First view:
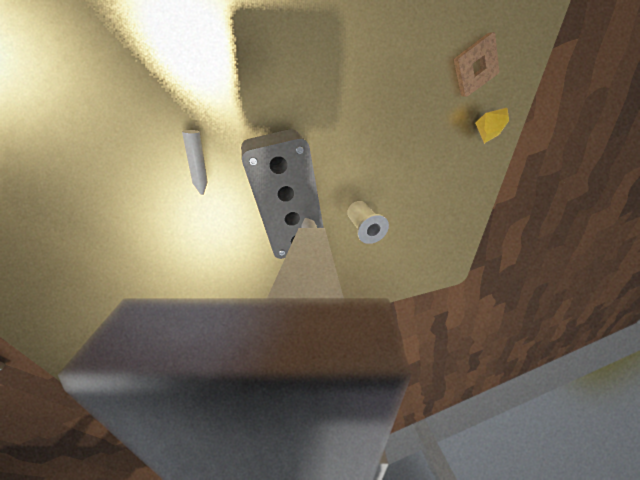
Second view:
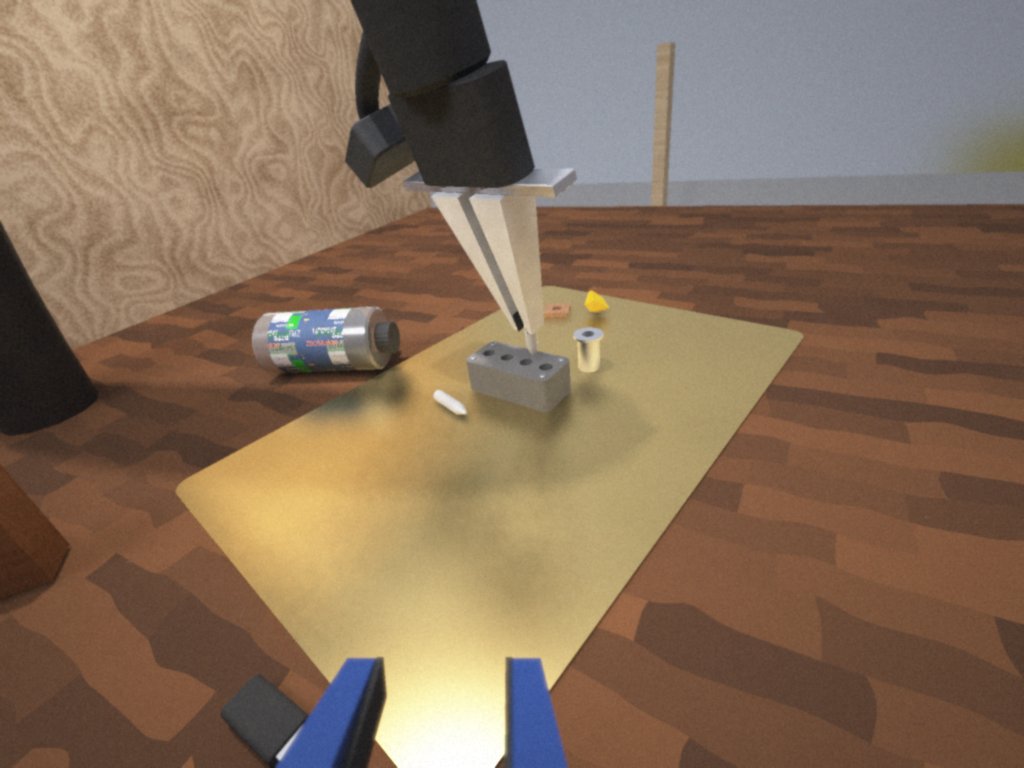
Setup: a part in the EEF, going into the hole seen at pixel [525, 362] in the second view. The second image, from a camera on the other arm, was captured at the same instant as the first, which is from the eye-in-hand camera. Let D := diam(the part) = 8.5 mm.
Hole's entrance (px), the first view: [292, 218]
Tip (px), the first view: [306, 219]
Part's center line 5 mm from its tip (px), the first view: [307, 223]
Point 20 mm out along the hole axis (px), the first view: [298, 236]
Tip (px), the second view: [533, 354]
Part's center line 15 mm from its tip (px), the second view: [531, 336]
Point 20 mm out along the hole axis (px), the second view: [523, 337]
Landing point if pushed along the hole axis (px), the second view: [533, 357]
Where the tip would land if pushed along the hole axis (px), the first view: [305, 217]

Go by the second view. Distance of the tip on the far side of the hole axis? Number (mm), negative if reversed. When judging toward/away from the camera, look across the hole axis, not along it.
5.5

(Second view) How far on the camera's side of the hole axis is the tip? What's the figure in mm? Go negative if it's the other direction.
-5.5

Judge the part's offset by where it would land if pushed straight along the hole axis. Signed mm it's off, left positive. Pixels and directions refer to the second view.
-5.9 mm

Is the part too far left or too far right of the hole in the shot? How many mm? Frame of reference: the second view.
Right, 5.9 mm
